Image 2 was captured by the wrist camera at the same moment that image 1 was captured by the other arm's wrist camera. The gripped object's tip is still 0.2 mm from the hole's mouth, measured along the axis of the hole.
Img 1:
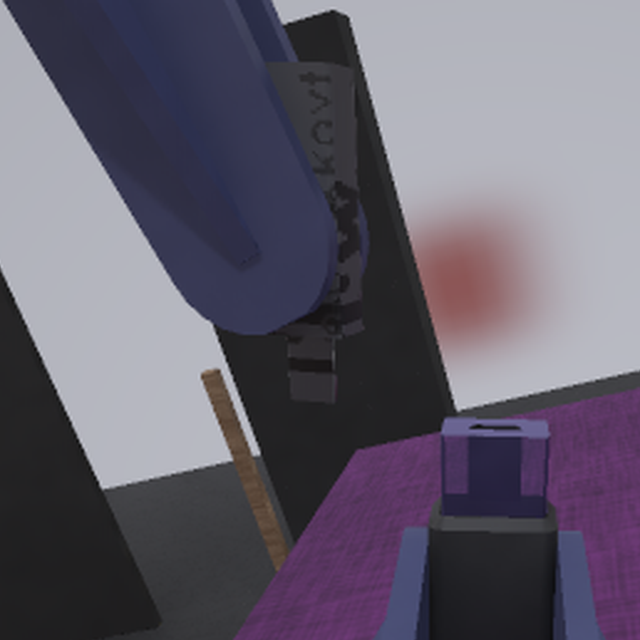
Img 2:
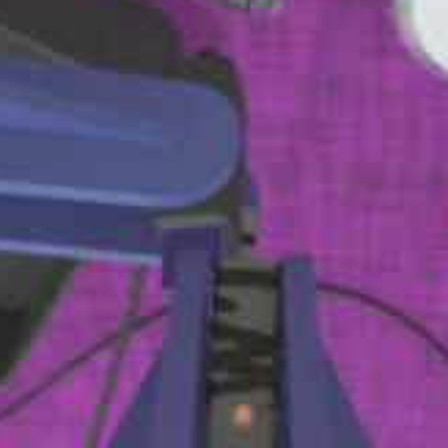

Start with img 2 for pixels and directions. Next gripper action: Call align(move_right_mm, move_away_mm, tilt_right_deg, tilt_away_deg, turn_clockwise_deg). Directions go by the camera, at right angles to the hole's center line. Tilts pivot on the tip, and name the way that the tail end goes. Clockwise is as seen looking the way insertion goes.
align(-6.5, 25.0, 1, 0, -13)
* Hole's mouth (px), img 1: [495, 427]
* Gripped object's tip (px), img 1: [315, 399]
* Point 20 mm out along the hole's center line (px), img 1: [499, 247]
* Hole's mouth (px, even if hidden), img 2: [197, 306]
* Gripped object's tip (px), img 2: [248, 219]
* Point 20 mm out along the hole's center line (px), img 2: [191, 435]
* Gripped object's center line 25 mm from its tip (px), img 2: [241, 406]
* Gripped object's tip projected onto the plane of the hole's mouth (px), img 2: [248, 218]
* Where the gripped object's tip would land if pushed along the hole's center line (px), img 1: [315, 401]
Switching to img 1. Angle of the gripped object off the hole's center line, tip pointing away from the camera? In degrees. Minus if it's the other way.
1
